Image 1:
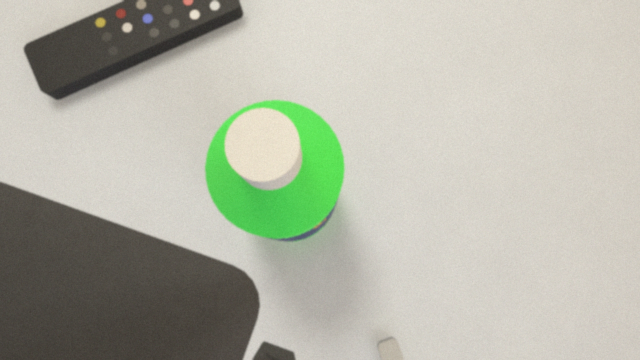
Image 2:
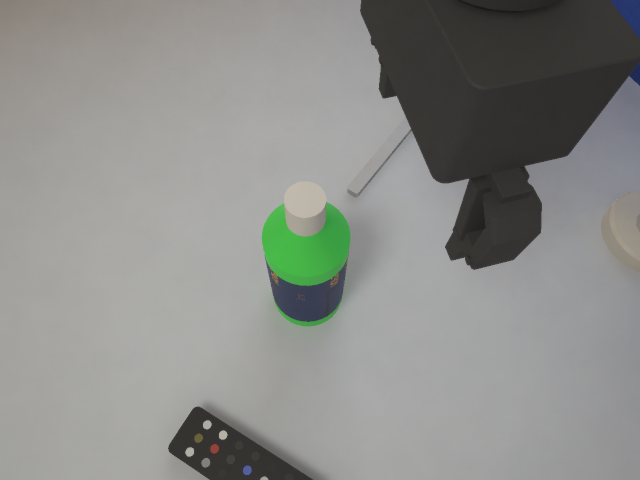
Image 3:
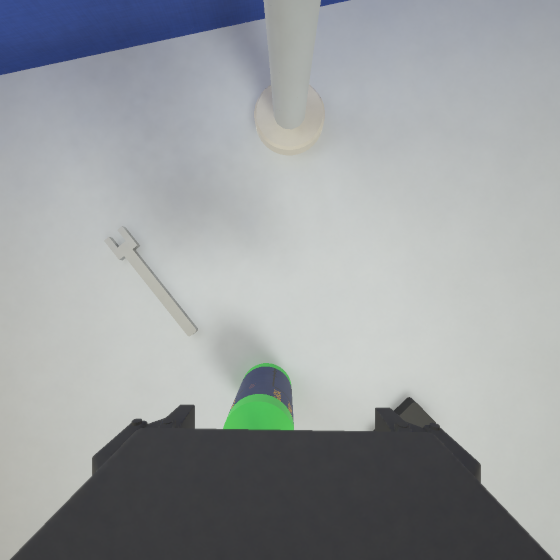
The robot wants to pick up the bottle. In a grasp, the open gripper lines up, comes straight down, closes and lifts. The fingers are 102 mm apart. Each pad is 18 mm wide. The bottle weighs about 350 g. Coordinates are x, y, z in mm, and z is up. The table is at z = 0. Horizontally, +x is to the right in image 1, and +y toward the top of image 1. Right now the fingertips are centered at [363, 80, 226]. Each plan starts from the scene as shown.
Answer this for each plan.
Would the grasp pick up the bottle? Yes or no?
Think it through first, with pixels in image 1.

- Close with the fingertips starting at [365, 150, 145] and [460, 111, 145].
Open fingertips: [174, 123] and [391, 211]
Their height above the table: 145 mm
Way in: clear.
The fingers overlap it by 31 mm from their tips.
Width at the pads: 31 mm
Once gripped, the pads press on it about 20° from head-on.
Weight: about 350 g
Center of mass: [282, 182], 1 mm horizontally from the middle of where it's gripped
The pads can hold that.
Answer: Yes

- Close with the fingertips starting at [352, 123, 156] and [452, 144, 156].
Open fingertips: [132, 180] and [374, 129]
Their height above the table: 156 mm
Way in: clear.
The fingers overlap it by 20 mm from their tips.
Width at the pads: 28 mm
Once gripped, the pads press on it head-on.
Weight: about 350 g
Center of mass: [282, 182], 1 mm horizontally from the middle of where it's gripped
The pads can hold that.
Answer: Yes
